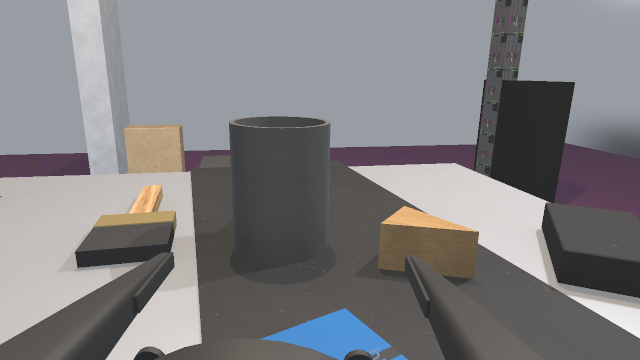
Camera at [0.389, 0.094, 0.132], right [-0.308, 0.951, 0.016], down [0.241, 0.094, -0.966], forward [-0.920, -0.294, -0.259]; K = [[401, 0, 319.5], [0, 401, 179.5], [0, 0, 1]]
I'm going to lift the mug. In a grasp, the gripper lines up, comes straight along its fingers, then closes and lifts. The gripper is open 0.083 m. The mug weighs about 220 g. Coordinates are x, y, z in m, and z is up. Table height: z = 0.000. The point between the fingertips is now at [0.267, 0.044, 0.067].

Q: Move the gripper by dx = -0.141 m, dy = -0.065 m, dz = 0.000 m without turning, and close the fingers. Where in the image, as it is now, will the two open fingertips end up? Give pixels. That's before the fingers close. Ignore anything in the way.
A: [223, 164] and [336, 166]

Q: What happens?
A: It's held firmly, and lifts cleanly.

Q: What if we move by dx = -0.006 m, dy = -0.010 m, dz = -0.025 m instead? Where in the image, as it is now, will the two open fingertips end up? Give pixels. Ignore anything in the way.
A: [168, 306] and [377, 309]

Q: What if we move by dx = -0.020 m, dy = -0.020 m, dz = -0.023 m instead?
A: [169, 281] and [360, 284]

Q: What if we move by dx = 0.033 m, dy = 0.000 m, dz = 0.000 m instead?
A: [98, 309] and [391, 313]

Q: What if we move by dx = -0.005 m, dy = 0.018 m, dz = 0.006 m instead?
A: [225, 245] and [459, 248]

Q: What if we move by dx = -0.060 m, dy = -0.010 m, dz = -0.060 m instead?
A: [238, 310] and [390, 312]

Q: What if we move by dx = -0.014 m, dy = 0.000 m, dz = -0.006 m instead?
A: [197, 257] and [407, 260]

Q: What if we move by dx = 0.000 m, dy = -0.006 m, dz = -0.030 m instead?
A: [166, 327] and [382, 330]
